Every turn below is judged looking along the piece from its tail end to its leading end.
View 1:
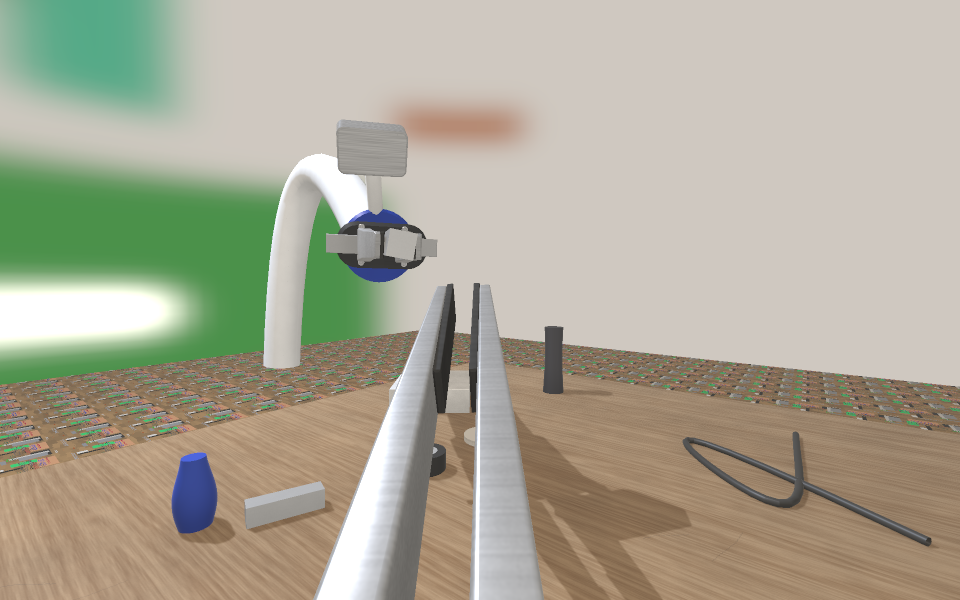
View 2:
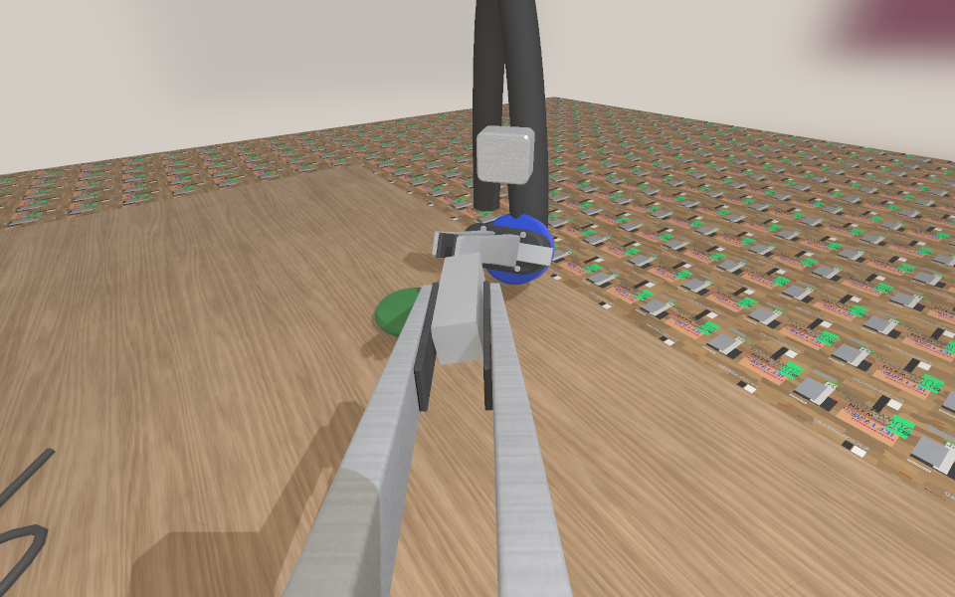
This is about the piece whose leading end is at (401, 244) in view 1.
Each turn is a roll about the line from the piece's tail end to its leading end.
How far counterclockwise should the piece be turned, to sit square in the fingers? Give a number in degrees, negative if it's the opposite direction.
-9

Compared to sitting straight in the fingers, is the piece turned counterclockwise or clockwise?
Counterclockwise

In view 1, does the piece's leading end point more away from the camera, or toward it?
Toward
